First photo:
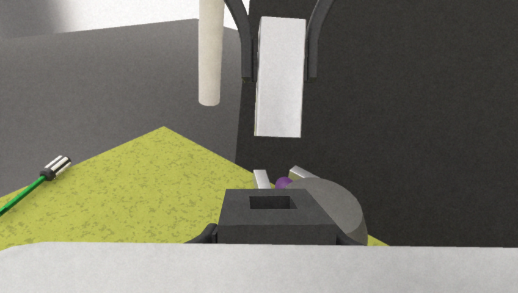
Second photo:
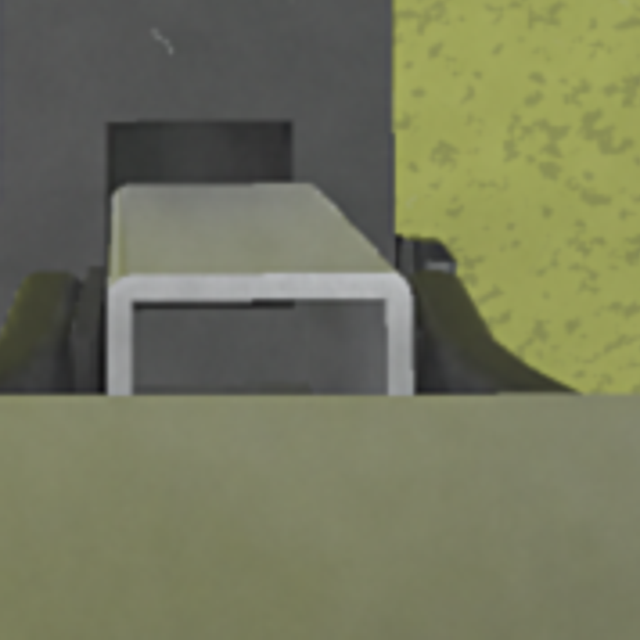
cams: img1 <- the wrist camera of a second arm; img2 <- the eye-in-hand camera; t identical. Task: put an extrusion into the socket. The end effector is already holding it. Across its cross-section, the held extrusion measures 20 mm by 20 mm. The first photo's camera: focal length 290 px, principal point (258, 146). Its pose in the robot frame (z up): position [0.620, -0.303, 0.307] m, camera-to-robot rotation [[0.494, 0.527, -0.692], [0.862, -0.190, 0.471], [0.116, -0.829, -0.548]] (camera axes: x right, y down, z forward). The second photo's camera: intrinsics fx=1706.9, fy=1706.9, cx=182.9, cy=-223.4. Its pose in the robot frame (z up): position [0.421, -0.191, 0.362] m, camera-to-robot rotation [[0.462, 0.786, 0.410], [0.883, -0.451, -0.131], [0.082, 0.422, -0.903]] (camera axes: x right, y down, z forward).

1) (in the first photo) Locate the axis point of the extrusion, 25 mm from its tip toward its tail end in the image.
(278, 83)
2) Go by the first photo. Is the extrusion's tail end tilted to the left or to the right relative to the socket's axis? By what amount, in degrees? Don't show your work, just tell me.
2° right
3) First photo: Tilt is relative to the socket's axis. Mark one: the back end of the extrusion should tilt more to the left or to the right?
left
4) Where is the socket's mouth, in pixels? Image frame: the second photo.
(199, 215)
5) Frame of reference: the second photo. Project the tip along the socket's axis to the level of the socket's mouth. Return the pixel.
(213, 222)
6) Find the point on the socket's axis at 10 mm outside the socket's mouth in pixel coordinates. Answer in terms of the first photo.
(272, 181)
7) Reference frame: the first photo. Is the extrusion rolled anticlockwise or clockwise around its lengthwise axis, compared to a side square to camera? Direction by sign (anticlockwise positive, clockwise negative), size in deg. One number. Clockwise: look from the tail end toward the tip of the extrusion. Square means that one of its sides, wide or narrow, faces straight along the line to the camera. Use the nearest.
7
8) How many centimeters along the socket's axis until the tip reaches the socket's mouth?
3.2 cm
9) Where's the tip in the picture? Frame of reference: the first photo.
(276, 136)
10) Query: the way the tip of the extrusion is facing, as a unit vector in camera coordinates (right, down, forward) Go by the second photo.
[-0.03, 0.12, 0.99]
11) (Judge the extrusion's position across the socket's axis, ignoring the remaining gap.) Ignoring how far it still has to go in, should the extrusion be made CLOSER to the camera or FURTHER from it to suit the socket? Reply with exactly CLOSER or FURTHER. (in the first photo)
FURTHER
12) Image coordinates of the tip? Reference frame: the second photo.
(218, 292)
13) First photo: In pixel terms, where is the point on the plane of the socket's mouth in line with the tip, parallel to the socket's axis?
(275, 202)
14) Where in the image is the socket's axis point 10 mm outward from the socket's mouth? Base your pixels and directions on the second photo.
(200, 234)
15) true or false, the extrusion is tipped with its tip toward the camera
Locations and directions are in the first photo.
true
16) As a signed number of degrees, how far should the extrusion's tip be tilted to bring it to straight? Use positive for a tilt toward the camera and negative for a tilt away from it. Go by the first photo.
-4°
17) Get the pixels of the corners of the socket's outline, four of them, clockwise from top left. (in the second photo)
(106, 121), (292, 120), (294, 309), (106, 310)
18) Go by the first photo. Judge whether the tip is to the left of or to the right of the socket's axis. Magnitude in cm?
0.2 cm right
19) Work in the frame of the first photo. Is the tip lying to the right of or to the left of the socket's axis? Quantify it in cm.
0.2 cm right
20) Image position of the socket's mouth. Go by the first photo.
(271, 201)
